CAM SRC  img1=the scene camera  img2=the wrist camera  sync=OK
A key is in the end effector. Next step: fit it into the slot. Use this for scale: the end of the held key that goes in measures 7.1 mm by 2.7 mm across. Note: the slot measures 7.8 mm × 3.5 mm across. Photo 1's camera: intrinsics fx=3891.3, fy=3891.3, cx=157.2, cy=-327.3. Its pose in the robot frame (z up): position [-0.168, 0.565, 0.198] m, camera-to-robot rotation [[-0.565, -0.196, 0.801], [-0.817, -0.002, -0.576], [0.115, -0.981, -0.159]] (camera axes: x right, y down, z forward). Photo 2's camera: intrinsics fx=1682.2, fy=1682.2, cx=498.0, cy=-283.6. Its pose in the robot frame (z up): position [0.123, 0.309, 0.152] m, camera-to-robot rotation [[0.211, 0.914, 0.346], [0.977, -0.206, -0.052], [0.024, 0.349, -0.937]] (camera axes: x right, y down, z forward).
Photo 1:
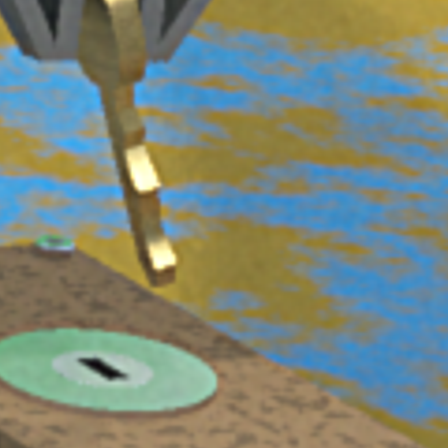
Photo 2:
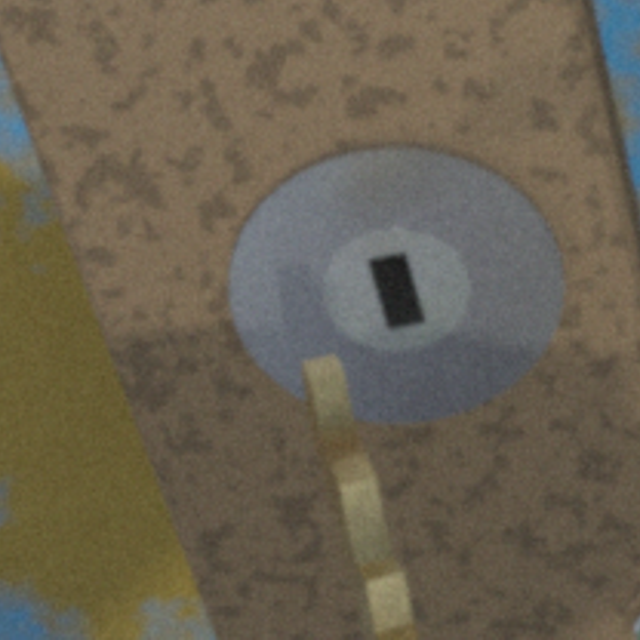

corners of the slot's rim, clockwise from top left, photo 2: (367, 259), (405, 251), (425, 322), (388, 329)
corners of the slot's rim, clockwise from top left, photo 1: (74, 360), (96, 357), (130, 378), (108, 380)
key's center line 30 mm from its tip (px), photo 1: (110, 59)
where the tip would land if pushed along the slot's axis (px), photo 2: (329, 268)

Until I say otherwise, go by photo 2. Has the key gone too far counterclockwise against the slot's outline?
No

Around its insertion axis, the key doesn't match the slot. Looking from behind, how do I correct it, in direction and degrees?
Counter-clockwise by 13°
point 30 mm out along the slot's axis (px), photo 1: (129, 144)
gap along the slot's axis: 12.2 mm

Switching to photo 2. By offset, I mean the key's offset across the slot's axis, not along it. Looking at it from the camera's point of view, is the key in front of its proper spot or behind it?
front
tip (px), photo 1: (163, 284)

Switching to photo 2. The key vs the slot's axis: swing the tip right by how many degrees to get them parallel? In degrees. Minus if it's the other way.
18

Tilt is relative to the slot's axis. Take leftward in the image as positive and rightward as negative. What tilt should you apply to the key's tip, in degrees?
-18°
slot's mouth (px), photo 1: (102, 369)

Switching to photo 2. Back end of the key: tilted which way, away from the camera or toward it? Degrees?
Away from the camera, 9°

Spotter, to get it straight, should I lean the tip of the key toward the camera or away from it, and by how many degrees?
Away from the camera, 9°
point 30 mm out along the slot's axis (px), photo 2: (383, 570)
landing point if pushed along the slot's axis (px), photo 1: (152, 374)
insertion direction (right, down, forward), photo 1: [-0.11, 0.98, 0.16]
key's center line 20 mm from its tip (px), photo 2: (381, 592)
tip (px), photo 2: (318, 366)
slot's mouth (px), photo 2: (396, 291)

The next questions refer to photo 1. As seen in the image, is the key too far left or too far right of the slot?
Too far right
